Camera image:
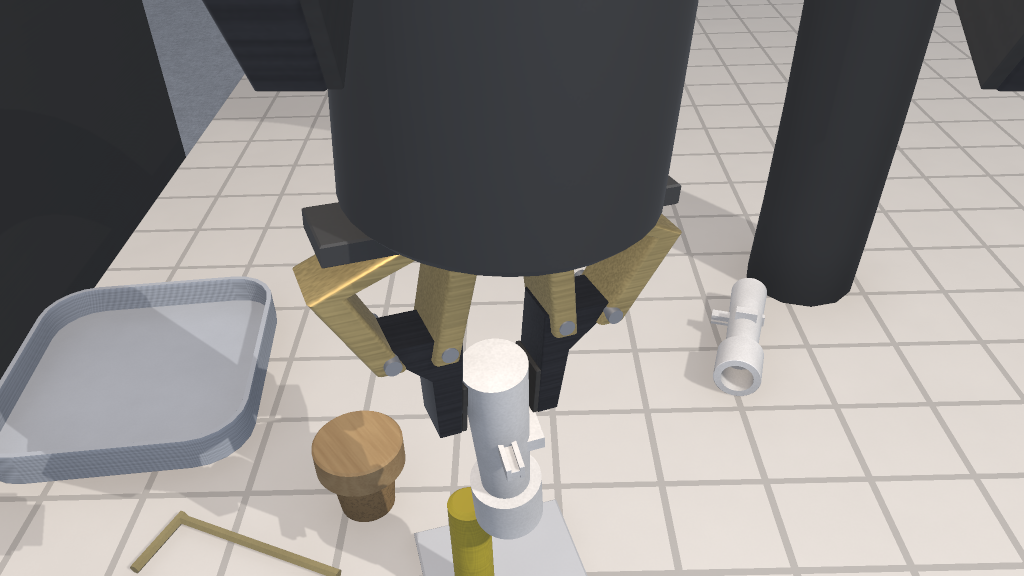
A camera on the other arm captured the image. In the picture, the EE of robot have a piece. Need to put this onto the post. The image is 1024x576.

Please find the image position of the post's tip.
[468, 499]
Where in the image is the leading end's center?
[509, 508]
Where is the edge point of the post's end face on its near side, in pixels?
[468, 512]
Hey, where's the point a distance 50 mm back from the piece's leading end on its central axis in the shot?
[499, 421]
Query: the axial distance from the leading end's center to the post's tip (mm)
2.5 mm
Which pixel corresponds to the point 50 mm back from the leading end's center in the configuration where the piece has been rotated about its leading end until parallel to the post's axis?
[504, 400]
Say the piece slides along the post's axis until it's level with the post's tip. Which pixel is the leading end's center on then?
[509, 513]
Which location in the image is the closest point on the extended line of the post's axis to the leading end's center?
[467, 495]
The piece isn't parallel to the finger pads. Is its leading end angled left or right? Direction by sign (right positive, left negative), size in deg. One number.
9
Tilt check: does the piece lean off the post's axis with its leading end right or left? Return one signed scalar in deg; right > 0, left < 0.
2
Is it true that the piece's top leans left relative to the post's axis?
Yes
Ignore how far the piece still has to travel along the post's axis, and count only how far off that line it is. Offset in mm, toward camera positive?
7.3 mm
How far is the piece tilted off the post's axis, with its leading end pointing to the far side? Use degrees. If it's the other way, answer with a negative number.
9
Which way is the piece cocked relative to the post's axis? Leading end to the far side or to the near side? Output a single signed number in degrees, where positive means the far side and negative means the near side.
9
